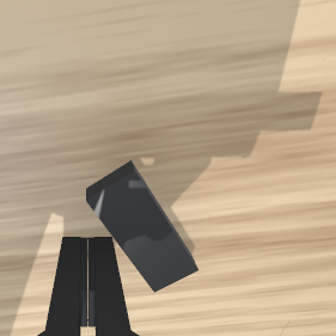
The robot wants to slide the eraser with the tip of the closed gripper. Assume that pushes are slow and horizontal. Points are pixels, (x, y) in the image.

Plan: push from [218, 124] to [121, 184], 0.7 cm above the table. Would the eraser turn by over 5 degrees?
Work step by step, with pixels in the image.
In the image, it goes mostly left.
The center of mass is at [143, 230].
The push's line passes above the center of mass.
Pushing left, above the center of mass, turns it counterclockwise.
Answer: Yes.
